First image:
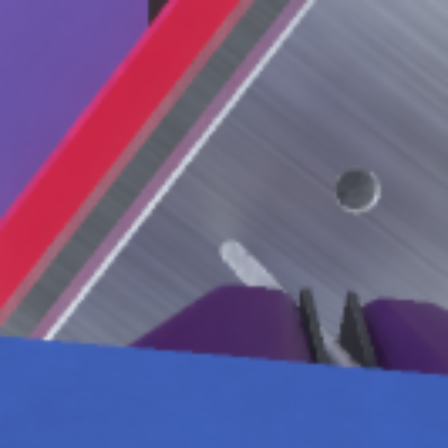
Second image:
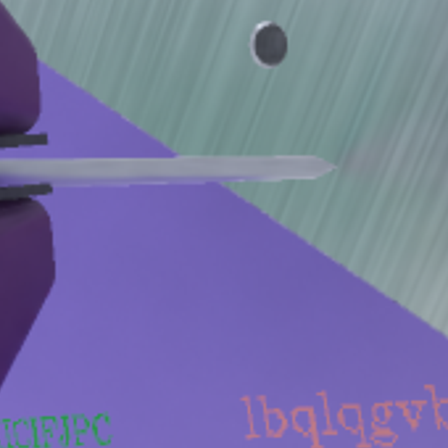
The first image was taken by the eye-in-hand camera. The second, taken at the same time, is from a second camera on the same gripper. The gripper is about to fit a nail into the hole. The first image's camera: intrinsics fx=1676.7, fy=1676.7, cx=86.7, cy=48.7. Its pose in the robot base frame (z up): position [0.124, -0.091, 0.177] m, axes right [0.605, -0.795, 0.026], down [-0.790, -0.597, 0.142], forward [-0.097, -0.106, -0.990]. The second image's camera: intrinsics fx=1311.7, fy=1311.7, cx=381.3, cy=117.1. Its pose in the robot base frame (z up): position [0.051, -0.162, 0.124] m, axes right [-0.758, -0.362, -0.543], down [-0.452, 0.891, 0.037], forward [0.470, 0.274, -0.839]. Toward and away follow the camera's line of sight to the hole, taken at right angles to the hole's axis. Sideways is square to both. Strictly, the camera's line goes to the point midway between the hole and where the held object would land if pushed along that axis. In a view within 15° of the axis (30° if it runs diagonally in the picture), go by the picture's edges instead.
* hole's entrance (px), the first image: (356, 190)
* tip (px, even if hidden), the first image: (225, 245)
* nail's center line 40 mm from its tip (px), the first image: (334, 362)
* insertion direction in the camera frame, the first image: [-0.03, -0.14, 0.99]
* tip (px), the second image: (334, 166)
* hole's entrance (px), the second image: (268, 44)
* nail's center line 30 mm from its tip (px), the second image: (40, 173)
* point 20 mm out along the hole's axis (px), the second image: (100, 42)
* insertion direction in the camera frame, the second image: [0.54, -0.04, 0.84]
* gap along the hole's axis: 0.2 mm
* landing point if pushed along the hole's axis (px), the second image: (335, 166)
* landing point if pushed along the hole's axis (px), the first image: (225, 244)
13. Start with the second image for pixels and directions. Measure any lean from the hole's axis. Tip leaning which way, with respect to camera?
Toward the camera.
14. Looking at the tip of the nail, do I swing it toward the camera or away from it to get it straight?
Away
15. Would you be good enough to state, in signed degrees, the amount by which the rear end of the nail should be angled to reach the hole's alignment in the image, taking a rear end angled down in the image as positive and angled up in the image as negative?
+3°
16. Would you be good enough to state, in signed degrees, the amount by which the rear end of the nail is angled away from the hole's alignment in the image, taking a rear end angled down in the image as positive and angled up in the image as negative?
-3°
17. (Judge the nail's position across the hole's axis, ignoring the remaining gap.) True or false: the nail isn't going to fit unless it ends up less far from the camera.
False
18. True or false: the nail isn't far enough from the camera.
True
